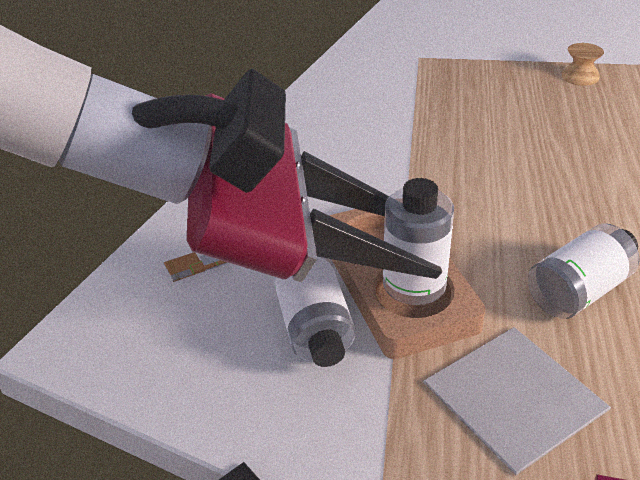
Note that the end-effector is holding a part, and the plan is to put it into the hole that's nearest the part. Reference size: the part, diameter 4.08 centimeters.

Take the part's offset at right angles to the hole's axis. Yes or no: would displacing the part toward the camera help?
No
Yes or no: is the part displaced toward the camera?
Yes
